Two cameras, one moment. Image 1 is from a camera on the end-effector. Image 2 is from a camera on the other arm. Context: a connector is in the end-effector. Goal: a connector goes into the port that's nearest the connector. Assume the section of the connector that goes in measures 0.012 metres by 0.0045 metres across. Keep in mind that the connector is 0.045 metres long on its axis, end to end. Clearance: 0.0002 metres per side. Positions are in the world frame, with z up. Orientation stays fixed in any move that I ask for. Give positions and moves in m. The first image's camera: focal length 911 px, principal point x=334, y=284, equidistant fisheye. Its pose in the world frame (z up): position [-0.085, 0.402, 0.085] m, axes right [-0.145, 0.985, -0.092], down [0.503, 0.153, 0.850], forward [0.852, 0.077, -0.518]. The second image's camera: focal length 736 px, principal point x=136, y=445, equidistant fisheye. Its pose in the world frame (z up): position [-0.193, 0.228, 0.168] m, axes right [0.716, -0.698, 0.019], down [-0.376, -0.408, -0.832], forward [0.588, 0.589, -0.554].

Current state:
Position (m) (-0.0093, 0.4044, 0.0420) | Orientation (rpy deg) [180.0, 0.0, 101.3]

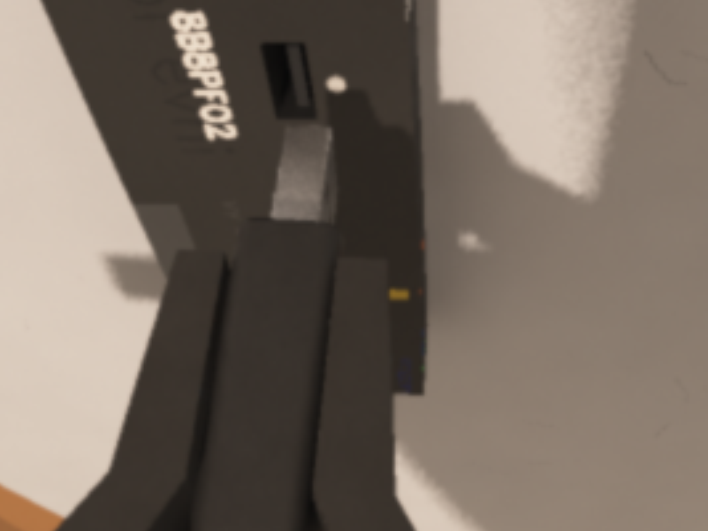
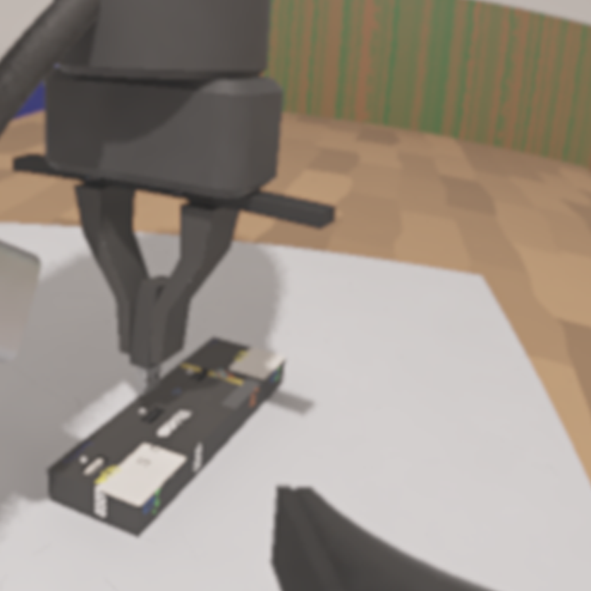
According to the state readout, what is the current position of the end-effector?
(-0.0093, 0.4044, 0.0420)
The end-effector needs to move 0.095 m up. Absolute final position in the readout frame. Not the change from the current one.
(-0.0093, 0.4044, 0.1370)
